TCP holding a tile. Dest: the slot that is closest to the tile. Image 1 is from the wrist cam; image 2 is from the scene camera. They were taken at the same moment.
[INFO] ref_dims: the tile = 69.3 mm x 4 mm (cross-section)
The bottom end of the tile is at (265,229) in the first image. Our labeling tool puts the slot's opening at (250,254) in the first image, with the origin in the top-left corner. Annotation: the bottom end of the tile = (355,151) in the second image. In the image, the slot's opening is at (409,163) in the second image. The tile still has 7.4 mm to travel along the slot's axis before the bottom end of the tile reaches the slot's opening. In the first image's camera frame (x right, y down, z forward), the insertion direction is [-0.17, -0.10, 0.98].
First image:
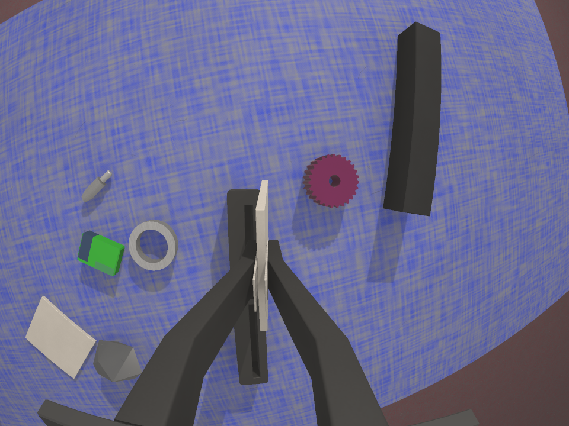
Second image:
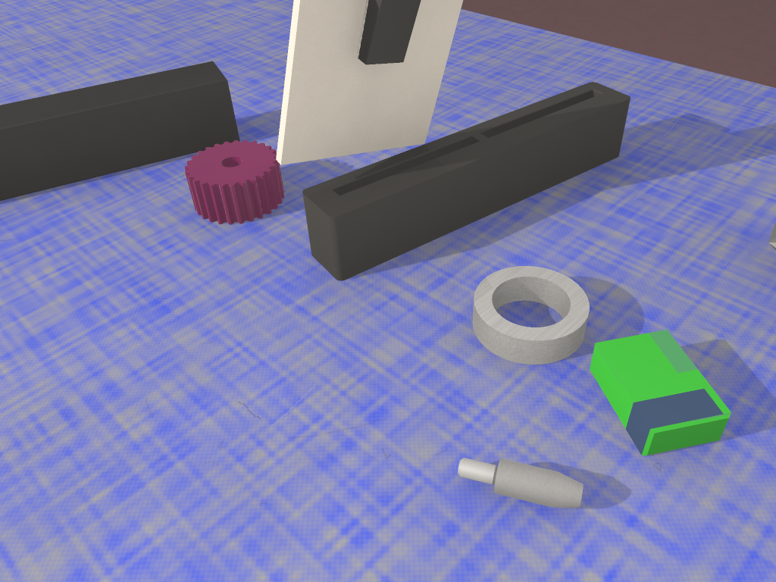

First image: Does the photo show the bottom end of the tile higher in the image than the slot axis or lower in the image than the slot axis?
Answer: higher

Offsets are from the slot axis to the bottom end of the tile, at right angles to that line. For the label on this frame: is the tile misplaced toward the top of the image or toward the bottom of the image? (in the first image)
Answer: Top

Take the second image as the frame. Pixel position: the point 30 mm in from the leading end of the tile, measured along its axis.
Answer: (368,81)

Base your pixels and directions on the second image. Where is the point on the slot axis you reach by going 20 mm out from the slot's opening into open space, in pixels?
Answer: (408,118)

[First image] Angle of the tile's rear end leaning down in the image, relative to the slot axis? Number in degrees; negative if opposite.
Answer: 12

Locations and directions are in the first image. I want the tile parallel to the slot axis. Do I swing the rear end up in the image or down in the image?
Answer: up

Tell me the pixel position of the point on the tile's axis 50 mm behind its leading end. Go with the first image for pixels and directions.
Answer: (262,262)

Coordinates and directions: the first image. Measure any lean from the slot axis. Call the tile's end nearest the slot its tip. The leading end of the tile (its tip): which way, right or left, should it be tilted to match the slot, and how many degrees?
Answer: Left, 8°

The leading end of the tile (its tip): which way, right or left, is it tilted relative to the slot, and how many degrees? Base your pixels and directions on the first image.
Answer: Right, 8°

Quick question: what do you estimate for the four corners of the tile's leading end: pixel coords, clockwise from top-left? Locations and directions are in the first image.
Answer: (262,180), (268,180), (269,272), (263,272)

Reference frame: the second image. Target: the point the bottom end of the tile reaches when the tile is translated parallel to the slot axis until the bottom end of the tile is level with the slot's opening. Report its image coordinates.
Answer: (356,167)

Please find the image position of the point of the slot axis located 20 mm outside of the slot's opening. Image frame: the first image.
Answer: (251,261)

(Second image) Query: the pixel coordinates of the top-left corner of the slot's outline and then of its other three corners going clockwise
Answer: (332,188), (471,135), (480,140), (339,195)

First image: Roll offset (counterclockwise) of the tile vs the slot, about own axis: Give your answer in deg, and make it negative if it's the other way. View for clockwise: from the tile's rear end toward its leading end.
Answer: 0

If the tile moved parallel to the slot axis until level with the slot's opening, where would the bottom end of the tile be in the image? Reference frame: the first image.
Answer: (264,227)

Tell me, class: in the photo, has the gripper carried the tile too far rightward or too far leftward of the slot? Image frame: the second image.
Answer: It has carried it too far leftward.
